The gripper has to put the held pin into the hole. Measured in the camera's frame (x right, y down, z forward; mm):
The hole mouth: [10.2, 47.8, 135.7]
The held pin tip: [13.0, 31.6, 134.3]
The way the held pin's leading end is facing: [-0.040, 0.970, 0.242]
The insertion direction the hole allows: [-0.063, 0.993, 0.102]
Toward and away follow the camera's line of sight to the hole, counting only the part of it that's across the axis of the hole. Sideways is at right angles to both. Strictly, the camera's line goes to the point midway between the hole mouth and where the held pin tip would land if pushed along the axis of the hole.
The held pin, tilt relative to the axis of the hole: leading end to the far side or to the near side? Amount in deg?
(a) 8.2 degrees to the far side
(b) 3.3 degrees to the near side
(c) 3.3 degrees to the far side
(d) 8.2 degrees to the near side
a

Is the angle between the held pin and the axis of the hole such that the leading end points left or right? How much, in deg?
0.4 degrees right

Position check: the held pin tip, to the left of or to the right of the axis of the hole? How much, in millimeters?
1.7 mm right

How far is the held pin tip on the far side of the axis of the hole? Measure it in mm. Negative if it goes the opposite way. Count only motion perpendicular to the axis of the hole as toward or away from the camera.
+0.4
